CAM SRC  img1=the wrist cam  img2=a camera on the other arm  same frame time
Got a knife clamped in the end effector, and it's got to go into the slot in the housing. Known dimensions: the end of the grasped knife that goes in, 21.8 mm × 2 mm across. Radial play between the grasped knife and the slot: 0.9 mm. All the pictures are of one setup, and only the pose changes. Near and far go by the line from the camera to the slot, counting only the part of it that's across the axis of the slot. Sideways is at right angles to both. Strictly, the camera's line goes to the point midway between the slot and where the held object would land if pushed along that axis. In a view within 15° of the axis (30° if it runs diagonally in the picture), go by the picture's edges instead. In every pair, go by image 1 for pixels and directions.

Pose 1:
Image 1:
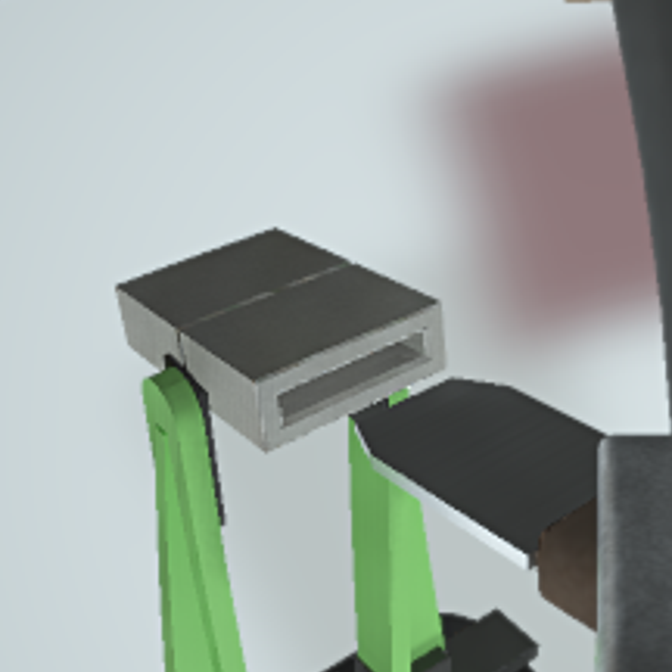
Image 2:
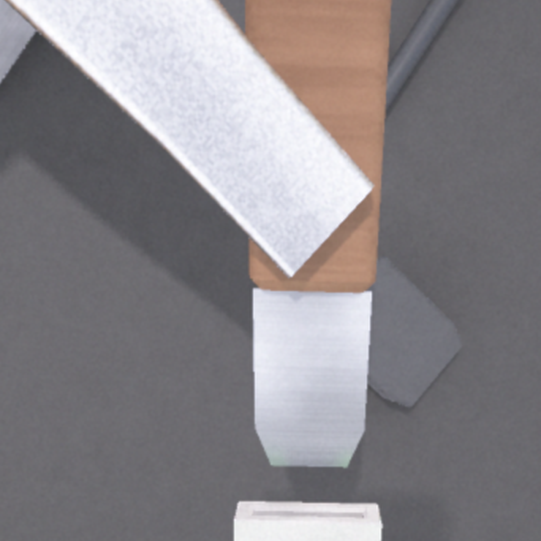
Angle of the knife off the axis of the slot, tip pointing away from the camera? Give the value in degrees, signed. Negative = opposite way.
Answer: 0

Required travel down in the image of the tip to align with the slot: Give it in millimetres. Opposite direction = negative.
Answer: 0.0

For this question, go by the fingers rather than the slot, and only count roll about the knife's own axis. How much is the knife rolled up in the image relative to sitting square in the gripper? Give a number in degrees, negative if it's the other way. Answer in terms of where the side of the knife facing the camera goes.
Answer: 0

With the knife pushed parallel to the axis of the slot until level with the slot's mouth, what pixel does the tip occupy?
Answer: (358, 375)

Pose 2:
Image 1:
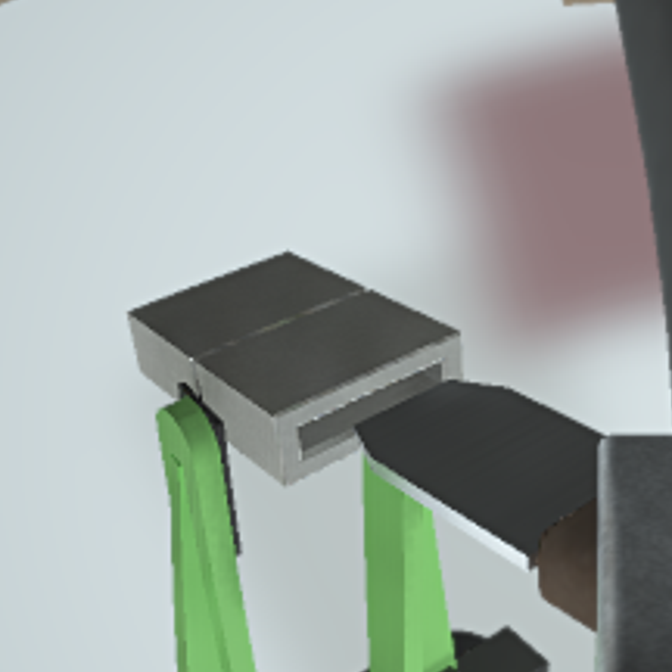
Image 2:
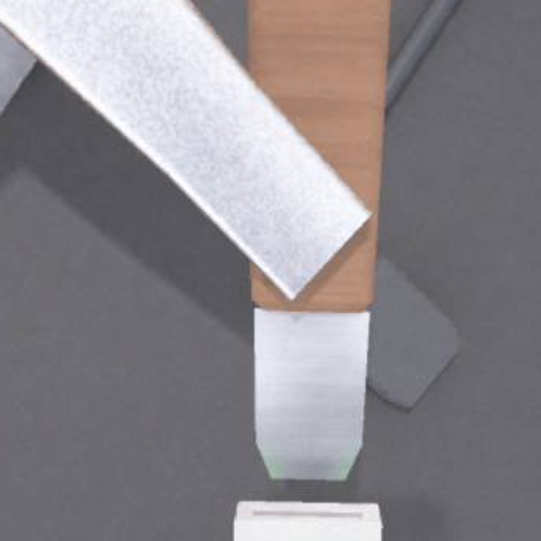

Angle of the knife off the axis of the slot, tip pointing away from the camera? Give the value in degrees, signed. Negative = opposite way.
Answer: 0

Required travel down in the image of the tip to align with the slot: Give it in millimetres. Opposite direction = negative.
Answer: 2.0

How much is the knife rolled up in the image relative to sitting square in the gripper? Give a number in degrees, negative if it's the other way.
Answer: 0

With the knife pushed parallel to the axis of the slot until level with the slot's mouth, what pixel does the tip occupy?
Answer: (373, 387)

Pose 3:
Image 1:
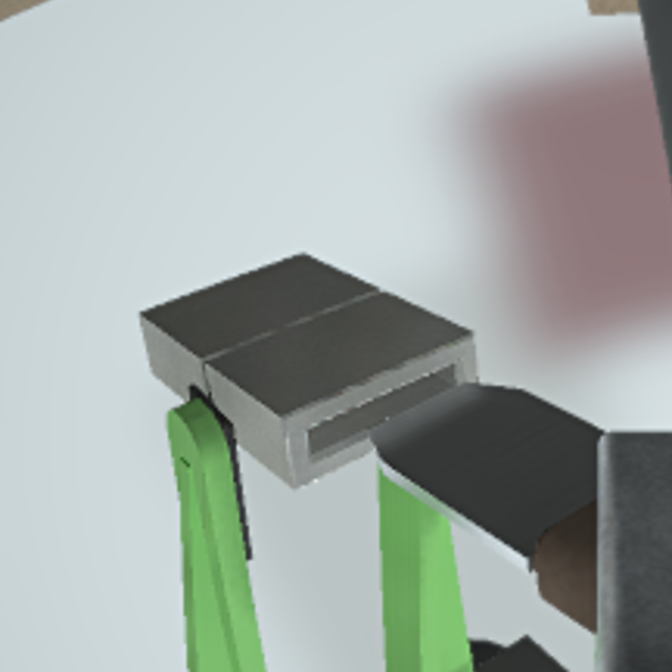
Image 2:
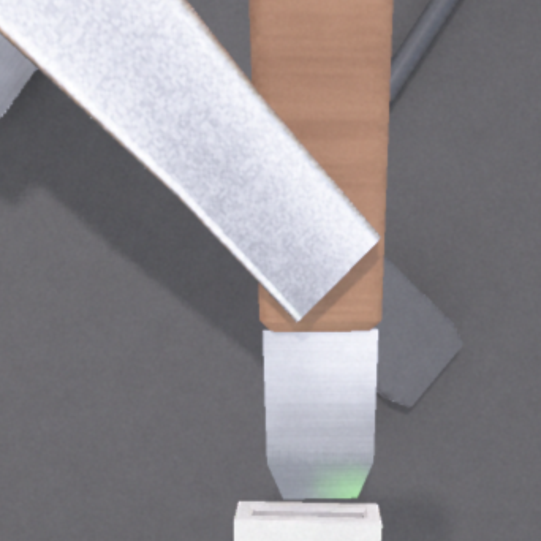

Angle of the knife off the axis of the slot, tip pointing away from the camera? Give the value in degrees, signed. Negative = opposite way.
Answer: 2

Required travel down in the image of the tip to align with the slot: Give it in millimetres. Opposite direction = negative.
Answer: 2.0

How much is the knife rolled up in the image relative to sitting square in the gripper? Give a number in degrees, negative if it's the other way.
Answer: -3

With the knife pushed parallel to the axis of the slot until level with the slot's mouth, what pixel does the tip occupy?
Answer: (404, 399)

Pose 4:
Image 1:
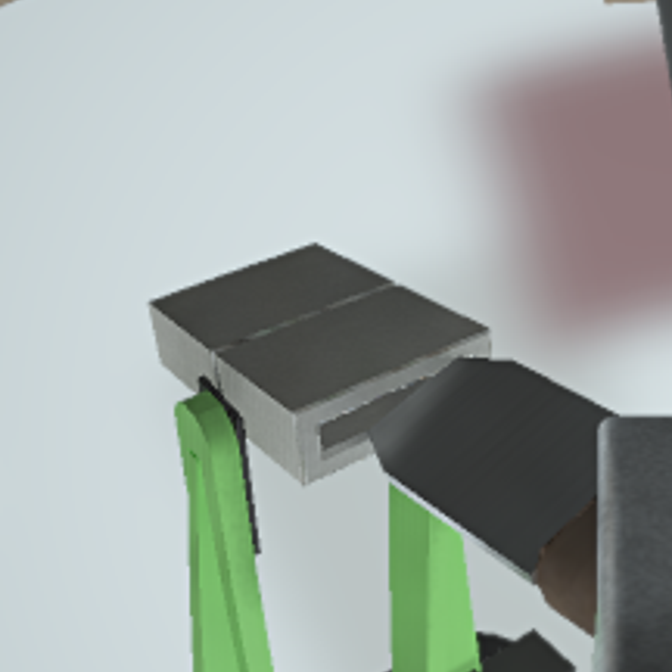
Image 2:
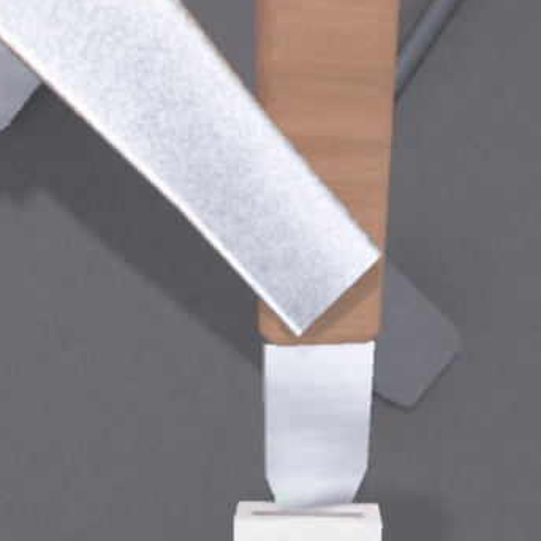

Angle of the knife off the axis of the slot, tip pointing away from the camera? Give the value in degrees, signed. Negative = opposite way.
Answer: 0

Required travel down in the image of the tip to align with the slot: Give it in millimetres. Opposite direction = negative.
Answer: 1.9

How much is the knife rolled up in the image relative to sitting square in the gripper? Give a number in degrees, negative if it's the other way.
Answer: -18

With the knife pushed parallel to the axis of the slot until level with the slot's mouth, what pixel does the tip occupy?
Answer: (410, 393)
